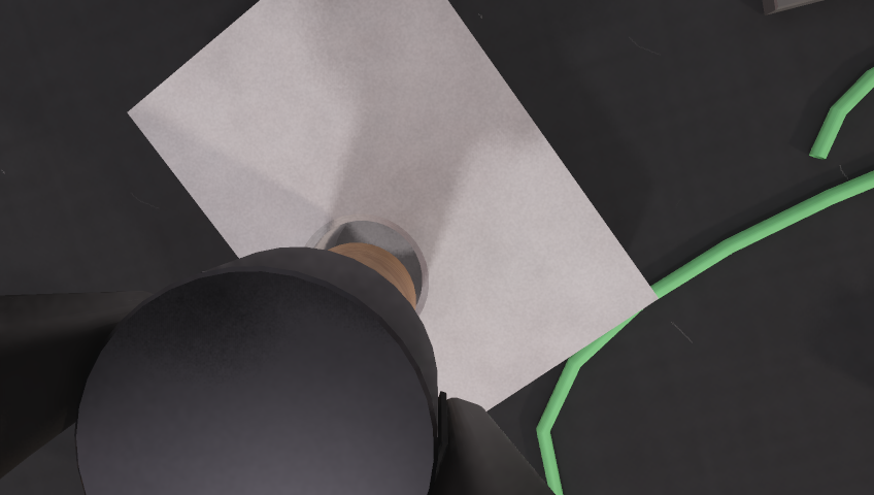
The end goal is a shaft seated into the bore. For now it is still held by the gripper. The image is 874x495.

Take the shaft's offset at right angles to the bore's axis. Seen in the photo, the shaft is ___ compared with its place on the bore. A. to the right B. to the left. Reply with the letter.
A
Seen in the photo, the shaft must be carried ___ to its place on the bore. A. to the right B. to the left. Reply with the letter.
B
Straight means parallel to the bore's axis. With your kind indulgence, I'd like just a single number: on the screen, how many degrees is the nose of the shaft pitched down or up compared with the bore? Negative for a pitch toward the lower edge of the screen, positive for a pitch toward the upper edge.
-3°
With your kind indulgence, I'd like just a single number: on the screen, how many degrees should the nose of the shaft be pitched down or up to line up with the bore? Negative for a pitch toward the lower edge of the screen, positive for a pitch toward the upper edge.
+3°
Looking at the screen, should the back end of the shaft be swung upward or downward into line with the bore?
downward
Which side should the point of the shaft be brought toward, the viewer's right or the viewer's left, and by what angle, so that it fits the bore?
The viewer's right, 5°
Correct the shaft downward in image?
No
